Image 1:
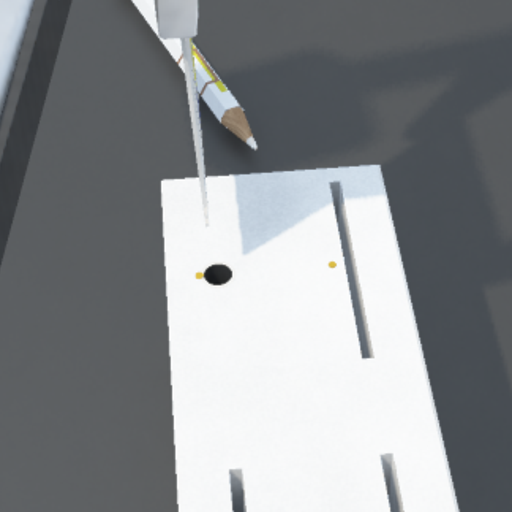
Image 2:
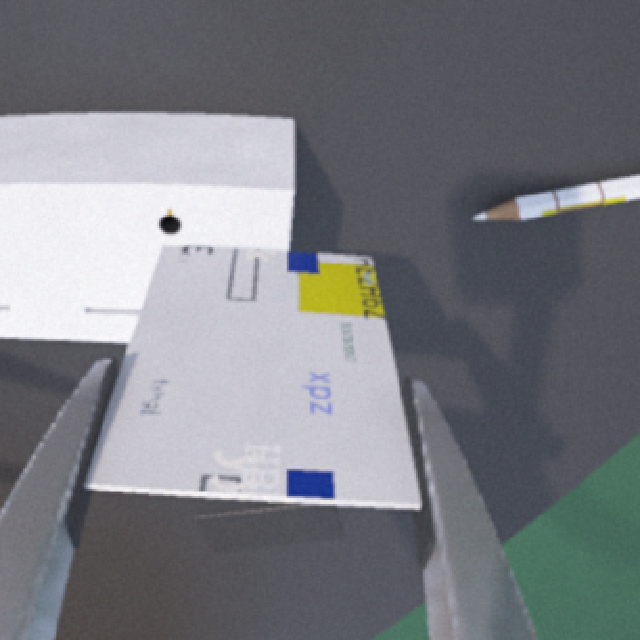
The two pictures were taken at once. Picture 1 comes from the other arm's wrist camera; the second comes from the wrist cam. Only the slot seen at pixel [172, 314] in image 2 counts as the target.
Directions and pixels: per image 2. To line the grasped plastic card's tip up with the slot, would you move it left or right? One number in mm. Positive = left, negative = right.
22.9

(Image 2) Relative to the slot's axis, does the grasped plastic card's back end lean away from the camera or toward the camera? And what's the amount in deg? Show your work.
Tip at x=267, y=250
50 mm back along its center line: x=260, y=364
If it were straight, that would be at x=259, y=376
The difference has a component of 12.3 px toward the camera
At about 3.88 px/mm, that's 12.3 / 3.88 = 3.2 mm
Its back end leans asin(3.2 / 50) = 4° that way, so its tip points away from the camera
=> 4° toward

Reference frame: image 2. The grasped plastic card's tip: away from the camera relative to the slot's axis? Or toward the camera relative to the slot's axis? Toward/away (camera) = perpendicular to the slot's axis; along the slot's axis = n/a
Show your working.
Image 2: tip at x=267, y=250, slot at x=172, y=314
Image 1: tip at x=200, y=146, slot at x=350, y=263
Let g be the gap along the axis, d the offset away from image 2's camera, and s the offset to the right in image 2
s ≈ 22.9 mm
In image 2 it looks -21.6 mm out along the axis: 0.59 g + 0.8 d - 0.07 s = -21.6
In image 1 it looks -37.4 mm across the axis (right is positive): 1.0 d - 0.05 s = -37.4
Solving: g = 15.3 mm, d = -36.3 mm
=> toward
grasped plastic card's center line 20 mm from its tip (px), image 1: x=192, y=82
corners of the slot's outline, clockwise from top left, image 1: x=329, y=181, x=340, y=180, x=374, y=357, x=362, y=358
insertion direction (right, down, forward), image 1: [-0.04, 0.77, 0.63]
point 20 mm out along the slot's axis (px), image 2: x=163, y=355
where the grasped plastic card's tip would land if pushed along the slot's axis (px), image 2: x=268, y=223
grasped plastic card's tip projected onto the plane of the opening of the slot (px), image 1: x=202, y=192

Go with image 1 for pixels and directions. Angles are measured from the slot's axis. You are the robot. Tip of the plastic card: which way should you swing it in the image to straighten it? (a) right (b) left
b

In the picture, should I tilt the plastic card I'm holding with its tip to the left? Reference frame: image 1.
Yes

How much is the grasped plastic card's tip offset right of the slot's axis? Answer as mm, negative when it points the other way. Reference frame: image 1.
-35.6

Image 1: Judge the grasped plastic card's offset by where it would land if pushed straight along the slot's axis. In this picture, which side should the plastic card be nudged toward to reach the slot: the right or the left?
It should be nudged toward the right.
